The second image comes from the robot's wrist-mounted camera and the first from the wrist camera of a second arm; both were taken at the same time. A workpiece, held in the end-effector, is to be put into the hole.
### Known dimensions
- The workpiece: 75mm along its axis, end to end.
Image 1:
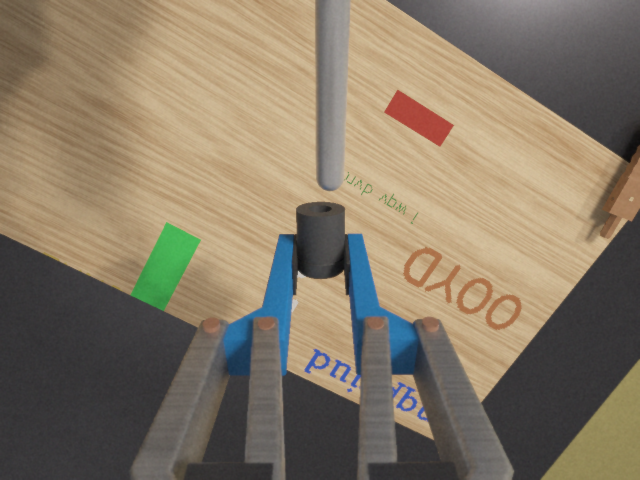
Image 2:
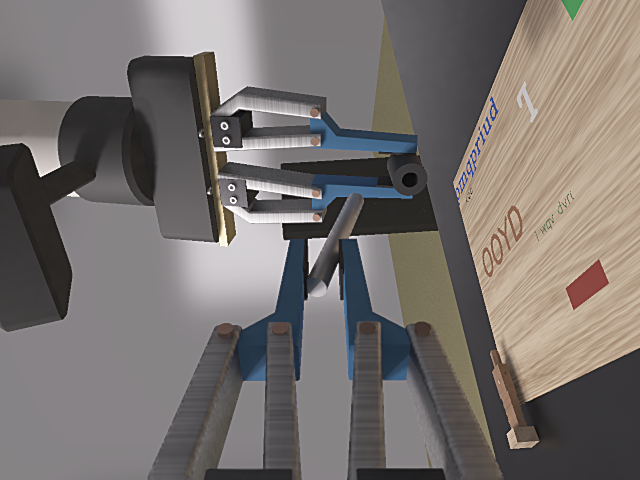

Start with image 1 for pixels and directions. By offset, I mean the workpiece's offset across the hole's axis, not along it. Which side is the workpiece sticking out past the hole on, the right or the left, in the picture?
right
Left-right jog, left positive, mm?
3.0 mm
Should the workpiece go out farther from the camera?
Yes
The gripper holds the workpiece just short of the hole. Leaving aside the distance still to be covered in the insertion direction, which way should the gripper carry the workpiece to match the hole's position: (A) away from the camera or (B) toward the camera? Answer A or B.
A
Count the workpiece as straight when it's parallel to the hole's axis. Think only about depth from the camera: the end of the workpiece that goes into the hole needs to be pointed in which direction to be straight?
Toward the camera
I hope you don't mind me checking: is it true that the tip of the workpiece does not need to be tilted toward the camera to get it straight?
No
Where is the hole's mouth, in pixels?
(320, 208)
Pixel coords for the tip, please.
(329, 189)
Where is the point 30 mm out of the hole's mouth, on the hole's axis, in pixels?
(320, 122)
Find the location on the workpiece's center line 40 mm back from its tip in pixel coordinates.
(332, 41)
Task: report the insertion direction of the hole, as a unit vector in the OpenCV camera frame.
[0.01, 0.93, 0.37]
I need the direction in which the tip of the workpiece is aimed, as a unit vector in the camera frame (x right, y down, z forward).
[0.00, 0.81, 0.59]
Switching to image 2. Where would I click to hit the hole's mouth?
(410, 179)
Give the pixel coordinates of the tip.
(356, 197)
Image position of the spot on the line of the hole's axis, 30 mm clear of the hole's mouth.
(421, 205)
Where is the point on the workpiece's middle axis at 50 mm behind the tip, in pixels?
(332, 250)
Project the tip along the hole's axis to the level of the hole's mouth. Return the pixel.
(355, 185)
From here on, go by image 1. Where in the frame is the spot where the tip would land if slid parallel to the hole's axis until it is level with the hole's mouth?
(329, 236)
